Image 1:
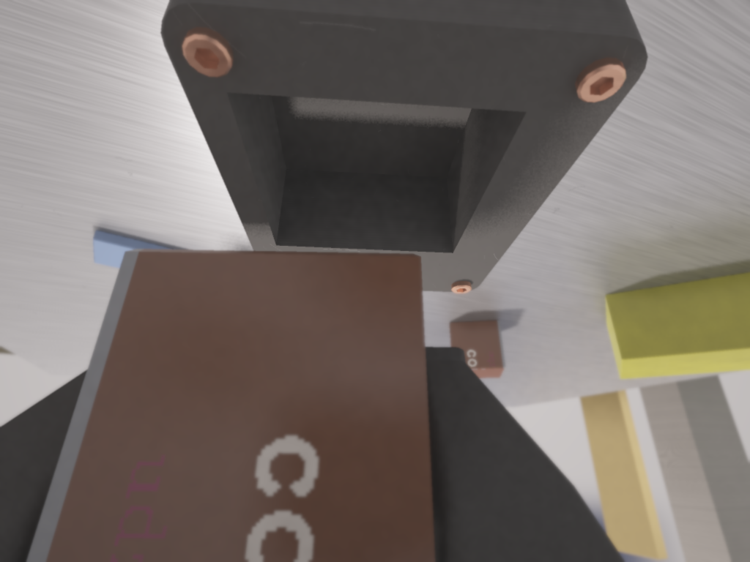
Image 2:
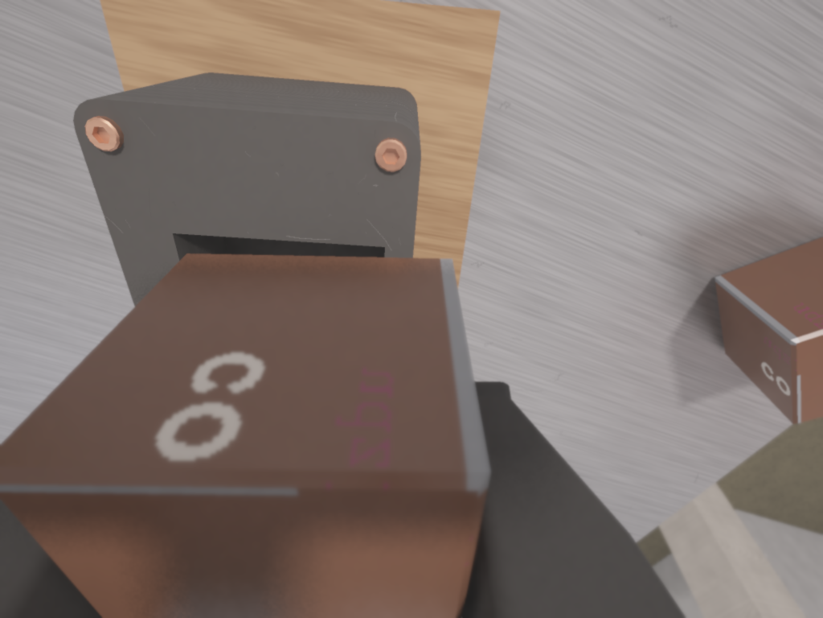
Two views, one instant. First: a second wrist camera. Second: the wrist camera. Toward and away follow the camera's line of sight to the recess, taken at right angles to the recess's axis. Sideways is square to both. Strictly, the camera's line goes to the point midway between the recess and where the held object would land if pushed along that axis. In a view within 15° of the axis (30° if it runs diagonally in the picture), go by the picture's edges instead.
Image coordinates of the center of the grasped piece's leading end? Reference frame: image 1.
[297, 301]

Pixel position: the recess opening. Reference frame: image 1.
[371, 194]

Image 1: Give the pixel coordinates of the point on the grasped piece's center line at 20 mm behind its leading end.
[286, 413]

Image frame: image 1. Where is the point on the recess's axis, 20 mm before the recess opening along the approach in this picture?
[369, 290]

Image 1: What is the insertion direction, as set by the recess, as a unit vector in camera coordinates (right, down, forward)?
[0.01, -0.91, 0.42]

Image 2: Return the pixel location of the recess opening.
[288, 325]

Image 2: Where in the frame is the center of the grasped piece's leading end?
[331, 354]

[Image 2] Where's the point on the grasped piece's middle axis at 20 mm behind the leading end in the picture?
[310, 443]

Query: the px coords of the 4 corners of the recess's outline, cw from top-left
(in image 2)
[172, 233], [385, 247], [378, 397], [211, 388]

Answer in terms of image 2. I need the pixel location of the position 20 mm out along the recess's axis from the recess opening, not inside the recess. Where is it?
[264, 386]

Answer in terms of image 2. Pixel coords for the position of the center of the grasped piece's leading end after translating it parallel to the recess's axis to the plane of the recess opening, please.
[345, 298]

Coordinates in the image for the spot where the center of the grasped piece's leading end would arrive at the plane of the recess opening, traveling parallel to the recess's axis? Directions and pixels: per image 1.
[306, 215]

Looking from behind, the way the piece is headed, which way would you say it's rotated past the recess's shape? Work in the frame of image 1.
Counterclockwise.

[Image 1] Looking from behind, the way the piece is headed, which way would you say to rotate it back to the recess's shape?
Clockwise.

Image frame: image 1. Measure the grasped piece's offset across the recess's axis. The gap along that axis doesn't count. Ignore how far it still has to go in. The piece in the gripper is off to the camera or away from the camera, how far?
Away from the camera, 9 mm.

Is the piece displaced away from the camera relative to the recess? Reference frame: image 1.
Yes

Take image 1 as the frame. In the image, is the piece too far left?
Yes

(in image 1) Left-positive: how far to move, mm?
-13 mm

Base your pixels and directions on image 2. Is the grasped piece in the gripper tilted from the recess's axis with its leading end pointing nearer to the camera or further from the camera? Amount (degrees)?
0°

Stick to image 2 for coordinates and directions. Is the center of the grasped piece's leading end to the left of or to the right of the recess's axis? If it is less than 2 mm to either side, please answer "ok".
Right

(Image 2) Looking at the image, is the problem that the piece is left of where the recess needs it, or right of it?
It's right of it.
